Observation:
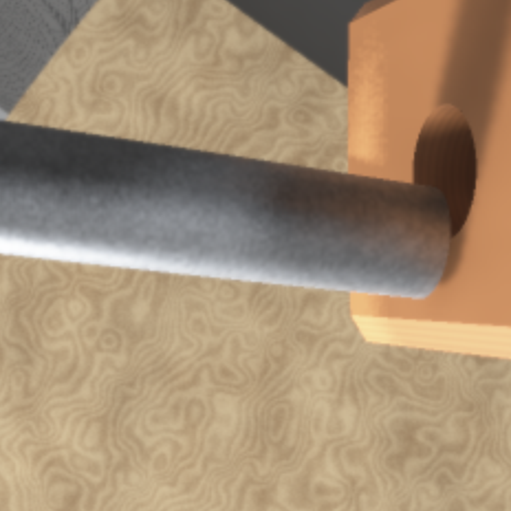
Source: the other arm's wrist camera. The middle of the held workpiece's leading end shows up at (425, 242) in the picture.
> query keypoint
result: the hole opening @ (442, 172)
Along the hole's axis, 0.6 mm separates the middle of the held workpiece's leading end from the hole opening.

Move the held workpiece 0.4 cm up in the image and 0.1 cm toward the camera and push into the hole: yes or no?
No. Tilt the held workpiece's back end 7 deg down in the image and 3 deg toward the camera, pivoting on its tip. Then make that move, and guide it straight in.
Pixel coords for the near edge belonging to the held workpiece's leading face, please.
(449, 244)
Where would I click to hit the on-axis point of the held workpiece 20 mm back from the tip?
(96, 199)
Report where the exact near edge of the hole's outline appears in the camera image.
(476, 170)
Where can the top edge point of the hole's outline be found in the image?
(444, 104)
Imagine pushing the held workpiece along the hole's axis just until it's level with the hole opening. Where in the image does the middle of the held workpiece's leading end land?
(434, 242)
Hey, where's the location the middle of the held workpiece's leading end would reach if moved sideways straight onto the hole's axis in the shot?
(433, 172)
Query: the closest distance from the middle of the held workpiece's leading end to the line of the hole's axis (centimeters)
0.4 cm
